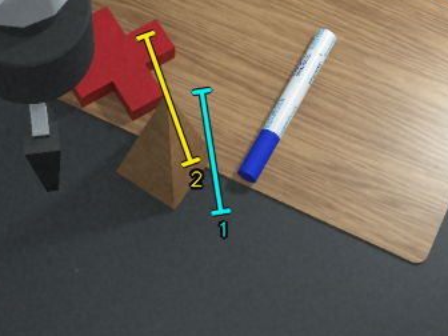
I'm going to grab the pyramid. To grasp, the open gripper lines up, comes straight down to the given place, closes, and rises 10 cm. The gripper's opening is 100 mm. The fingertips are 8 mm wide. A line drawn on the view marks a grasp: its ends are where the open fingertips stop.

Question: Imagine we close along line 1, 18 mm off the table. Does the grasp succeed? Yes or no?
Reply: No
